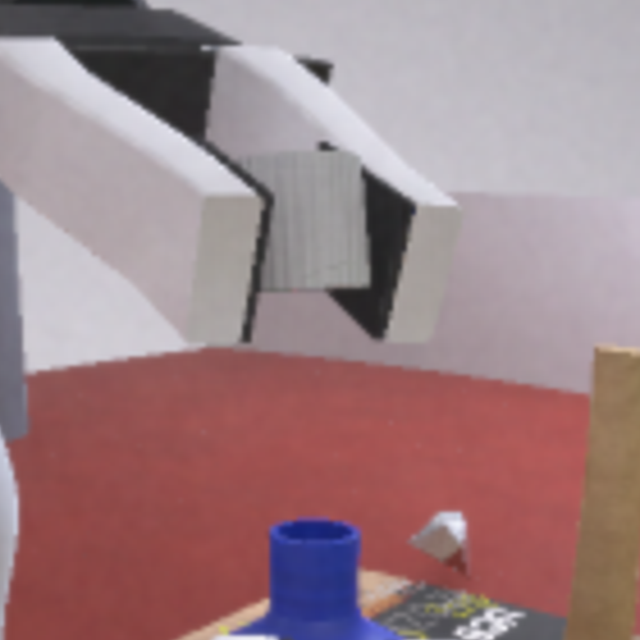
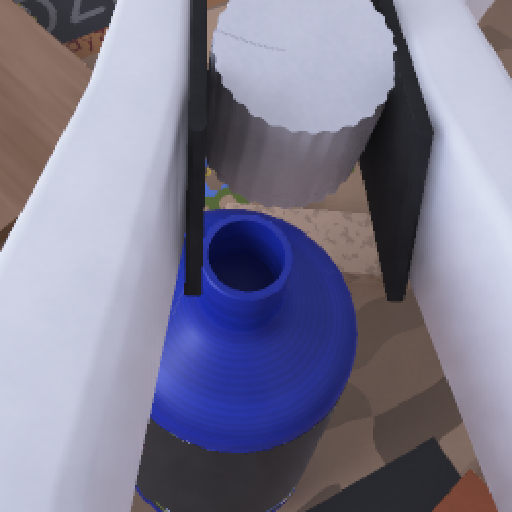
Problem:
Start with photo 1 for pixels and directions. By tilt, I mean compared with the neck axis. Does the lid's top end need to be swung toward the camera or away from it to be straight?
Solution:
The top end needs to be swung toward the camera.

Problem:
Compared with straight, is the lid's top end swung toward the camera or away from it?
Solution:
The top end is swung away from the camera.

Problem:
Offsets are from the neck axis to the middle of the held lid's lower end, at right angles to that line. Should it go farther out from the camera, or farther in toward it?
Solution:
Farther in toward the camera, 1 mm.

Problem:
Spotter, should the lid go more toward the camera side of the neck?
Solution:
Yes

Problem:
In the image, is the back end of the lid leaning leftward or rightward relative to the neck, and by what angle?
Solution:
Leftward, 4°

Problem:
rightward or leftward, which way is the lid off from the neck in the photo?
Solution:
leftward

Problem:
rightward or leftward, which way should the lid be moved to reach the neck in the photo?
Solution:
rightward
